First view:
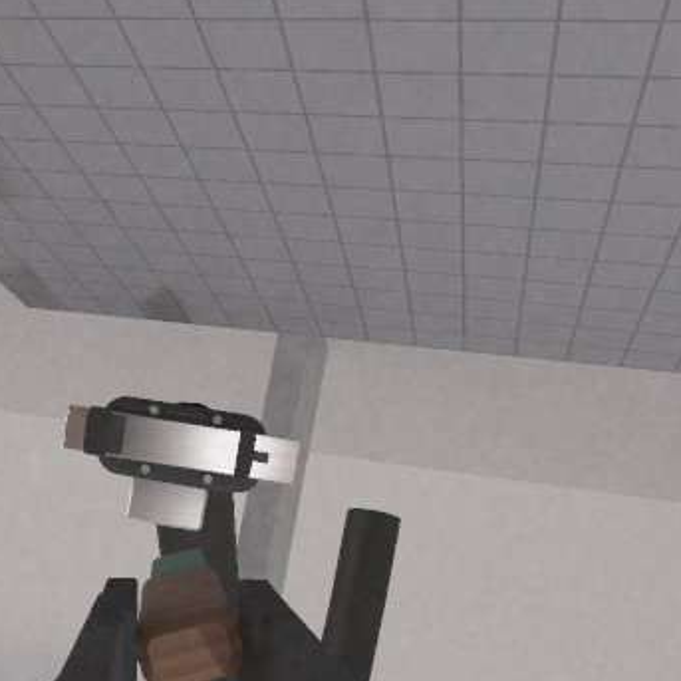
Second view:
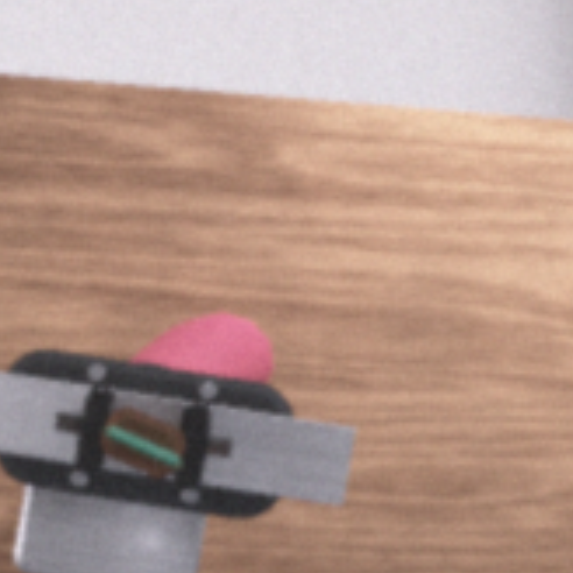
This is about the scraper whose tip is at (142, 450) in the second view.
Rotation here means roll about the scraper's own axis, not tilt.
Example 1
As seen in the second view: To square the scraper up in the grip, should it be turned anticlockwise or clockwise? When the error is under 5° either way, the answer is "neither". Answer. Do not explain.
anticlockwise
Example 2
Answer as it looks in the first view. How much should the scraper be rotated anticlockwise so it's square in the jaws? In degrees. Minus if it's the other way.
-15
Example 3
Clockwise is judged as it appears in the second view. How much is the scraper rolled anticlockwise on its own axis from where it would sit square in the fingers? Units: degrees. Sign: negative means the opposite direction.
-15
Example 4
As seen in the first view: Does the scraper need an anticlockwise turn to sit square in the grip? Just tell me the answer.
no
